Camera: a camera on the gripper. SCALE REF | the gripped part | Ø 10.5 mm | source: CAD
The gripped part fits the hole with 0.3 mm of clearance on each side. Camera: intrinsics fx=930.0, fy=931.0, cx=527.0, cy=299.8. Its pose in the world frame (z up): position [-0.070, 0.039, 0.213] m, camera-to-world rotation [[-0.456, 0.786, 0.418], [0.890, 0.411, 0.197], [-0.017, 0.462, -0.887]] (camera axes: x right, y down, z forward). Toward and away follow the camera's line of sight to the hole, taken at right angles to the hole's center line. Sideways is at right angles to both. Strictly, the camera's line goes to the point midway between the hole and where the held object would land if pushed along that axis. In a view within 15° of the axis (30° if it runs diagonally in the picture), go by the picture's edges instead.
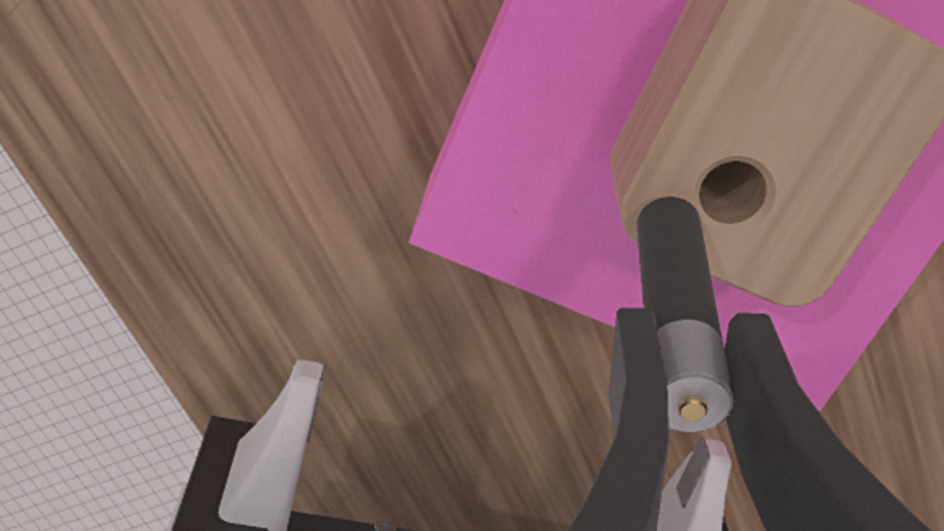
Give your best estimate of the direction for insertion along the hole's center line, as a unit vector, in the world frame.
[0.00, 0.00, -1.00]

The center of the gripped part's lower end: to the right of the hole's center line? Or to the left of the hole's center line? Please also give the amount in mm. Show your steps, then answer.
Leading end at (668, 222), hole at (734, 195)
Gap along the axis ≈ 1.7 mm
Pushed straight in, it lands at (667, 218)
Its miss has a component of 71.0 px left
Scale that way ≈ 6.15 px/mm
Offset = 71.0 / 6.15 = 11.5 mm
So: Left, 11.5 mm

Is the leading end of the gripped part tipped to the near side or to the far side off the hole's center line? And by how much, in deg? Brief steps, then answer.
Leading end at (668, 222)
30 mm back along its center line: (683, 336)
If it were straight, that would be at (693, 308)
The difference has a component of 24.4 px to the far side
At about 6.3 px/mm, that's 24.4 / 6.3 = 3.9 mm
Its rear end leans asin(3.9 / 30) = 7° that way, so its leading end points to the near side
So: Near side, 7°

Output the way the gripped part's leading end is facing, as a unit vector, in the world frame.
[-0.16, -0.04, -0.99]

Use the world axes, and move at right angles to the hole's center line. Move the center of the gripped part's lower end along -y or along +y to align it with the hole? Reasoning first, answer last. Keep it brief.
Move right ≈ 11.5 mm, along [-0.78, 0.62, 0.00]
Move to the far side ≈ 0.6 mm, along [0.62, 0.78, 0.00]
y: 11.5 × 0.62 + 0.6 × 0.78 = 7.6 mm
So: +y

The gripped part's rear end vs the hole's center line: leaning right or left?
Left

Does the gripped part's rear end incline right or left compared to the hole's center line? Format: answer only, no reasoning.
Left

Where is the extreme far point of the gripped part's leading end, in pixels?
(678, 246)

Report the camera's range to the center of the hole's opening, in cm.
15.8 cm

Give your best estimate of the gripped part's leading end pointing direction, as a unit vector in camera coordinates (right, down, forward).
[0.05, -0.60, 0.80]

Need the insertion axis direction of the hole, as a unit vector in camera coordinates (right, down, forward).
[0.02, -0.46, 0.89]

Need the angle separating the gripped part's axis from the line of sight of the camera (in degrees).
32°

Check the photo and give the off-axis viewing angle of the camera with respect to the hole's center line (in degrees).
24°
